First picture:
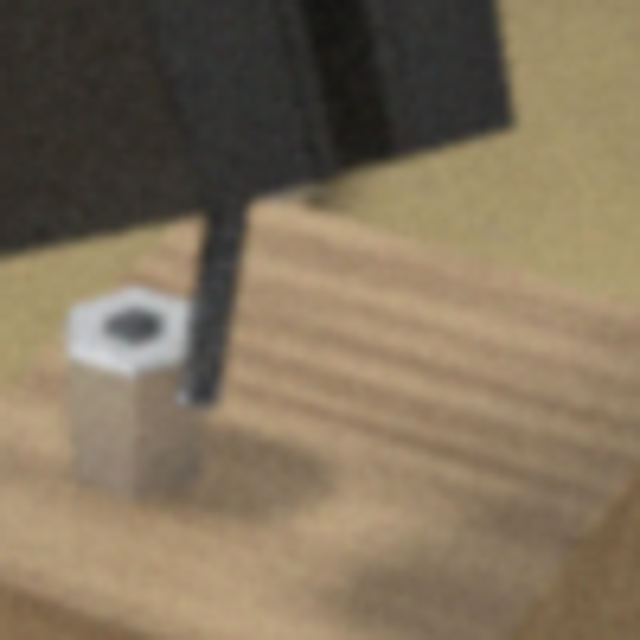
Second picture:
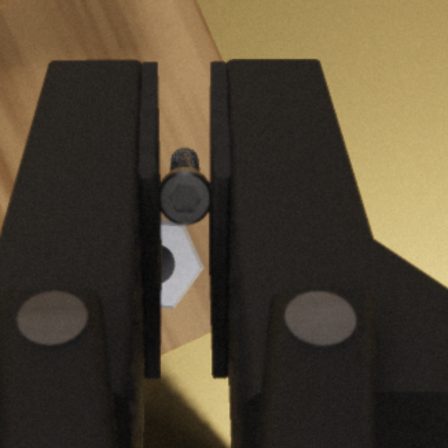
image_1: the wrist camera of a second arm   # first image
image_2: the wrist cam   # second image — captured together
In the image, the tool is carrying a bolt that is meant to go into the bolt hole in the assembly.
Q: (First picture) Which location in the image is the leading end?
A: [198, 400]
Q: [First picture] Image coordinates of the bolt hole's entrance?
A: [135, 326]
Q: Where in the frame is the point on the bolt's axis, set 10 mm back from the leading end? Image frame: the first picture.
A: [219, 265]
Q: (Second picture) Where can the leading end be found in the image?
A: [184, 161]
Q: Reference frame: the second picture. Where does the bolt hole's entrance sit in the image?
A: [154, 264]
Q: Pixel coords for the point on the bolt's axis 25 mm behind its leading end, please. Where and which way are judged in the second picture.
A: [185, 198]
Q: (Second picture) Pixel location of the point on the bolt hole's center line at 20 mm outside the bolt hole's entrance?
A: [175, 317]
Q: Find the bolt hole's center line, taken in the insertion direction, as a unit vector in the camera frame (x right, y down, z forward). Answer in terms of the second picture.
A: [-0.08, -0.03, 1.00]
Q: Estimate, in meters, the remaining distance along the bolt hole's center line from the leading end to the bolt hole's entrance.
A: 0.0013 m
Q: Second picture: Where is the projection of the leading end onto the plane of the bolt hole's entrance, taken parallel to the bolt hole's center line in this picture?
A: [183, 159]
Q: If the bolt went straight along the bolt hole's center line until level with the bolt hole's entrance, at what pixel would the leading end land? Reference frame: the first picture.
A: [197, 417]
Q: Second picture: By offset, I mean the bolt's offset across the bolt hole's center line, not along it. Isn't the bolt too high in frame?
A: Yes
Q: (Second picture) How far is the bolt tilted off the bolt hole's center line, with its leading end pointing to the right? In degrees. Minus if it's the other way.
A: 7
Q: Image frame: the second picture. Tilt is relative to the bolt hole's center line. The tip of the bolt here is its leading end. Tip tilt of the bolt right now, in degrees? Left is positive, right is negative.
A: -7°
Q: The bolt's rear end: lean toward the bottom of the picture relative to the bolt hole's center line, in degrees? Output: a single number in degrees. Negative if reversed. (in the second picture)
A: -2
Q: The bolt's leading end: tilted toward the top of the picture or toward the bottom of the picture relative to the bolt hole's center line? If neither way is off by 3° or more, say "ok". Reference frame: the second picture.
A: ok
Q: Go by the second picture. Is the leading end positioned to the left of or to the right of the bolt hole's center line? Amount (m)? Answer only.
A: right, 0.0030 m
